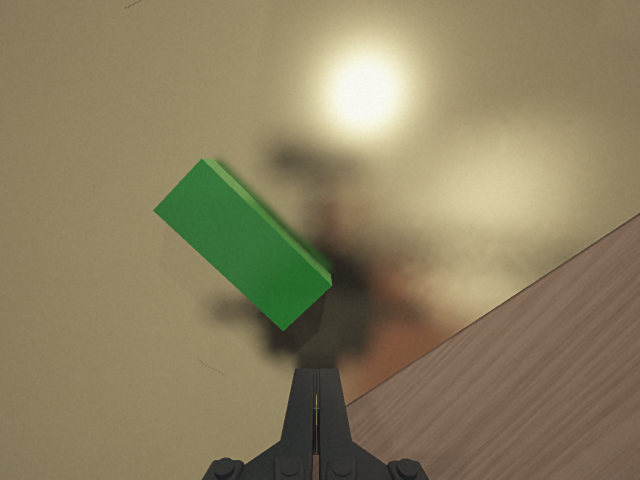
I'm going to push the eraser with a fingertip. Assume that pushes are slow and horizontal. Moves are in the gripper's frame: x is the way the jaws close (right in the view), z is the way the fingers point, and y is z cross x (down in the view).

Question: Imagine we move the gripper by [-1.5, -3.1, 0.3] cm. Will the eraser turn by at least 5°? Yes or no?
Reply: No

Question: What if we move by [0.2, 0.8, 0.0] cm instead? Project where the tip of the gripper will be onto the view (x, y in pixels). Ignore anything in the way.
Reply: [322, 408]

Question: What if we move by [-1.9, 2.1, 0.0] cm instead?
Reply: [263, 438]
